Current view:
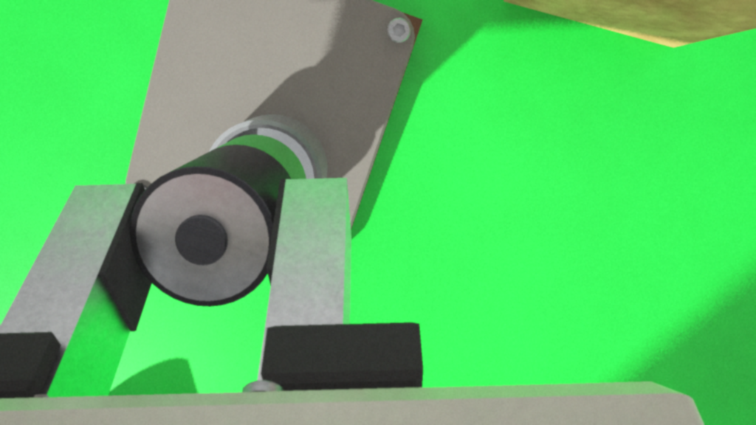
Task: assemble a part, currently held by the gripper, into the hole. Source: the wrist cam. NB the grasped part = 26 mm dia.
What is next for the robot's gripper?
It's lined up and straight, so guide it straight in.
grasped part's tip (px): (257, 184)
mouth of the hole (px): (262, 179)
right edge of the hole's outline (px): (313, 179)
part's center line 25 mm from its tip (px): (234, 206)
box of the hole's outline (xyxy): [212, 128, 313, 228]
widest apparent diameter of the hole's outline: 103 px
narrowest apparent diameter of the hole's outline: 97 px
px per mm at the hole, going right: 3.6
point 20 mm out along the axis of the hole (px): (247, 194)
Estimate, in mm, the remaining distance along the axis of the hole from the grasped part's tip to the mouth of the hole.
Hard to tell when looking along the axis: probably 4 to 22 mm. A look from the side would help.
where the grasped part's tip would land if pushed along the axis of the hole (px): (263, 178)
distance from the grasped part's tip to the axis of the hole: 0.3 mm
